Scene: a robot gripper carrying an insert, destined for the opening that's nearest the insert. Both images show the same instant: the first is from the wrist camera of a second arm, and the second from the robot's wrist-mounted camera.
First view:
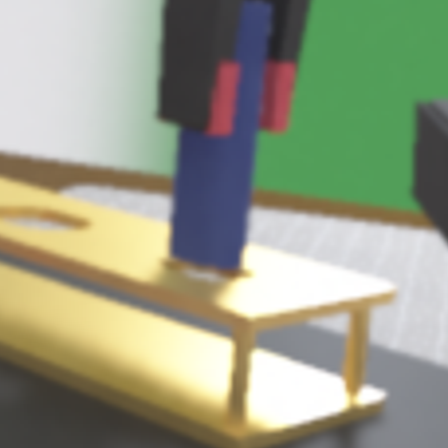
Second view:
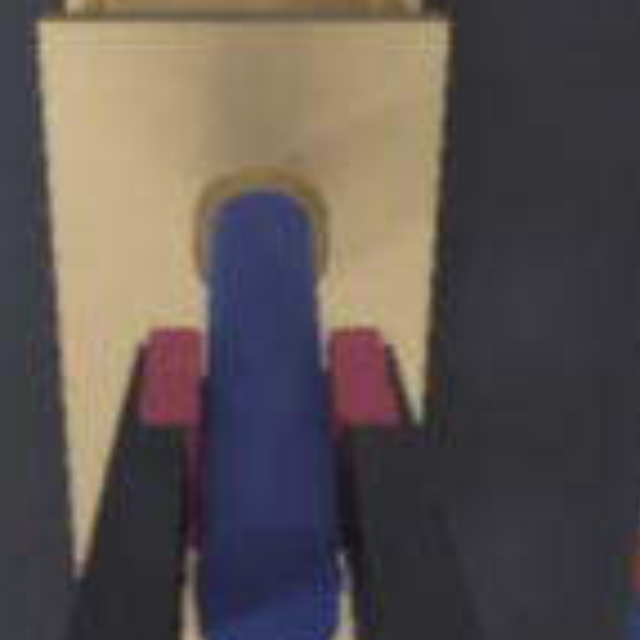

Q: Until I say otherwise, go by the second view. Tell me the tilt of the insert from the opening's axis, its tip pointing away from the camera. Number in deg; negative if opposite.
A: 0

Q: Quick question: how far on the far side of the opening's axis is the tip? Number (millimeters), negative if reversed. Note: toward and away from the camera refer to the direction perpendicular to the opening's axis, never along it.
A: 1

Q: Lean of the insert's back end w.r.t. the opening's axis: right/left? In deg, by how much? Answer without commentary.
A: 0°
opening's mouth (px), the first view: (207,267)
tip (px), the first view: (205,259)
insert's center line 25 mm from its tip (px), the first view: (215,153)
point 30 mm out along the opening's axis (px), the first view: (219,140)
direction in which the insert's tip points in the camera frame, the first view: [-0.09, 0.99, 0.10]
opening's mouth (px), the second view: (260,239)
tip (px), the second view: (261,250)
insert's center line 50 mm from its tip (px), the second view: (266,515)
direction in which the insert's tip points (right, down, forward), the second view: [0.00, -0.41, 0.91]
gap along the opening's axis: 2 mm
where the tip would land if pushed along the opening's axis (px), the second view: (261,243)
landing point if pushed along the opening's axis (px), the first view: (204,266)
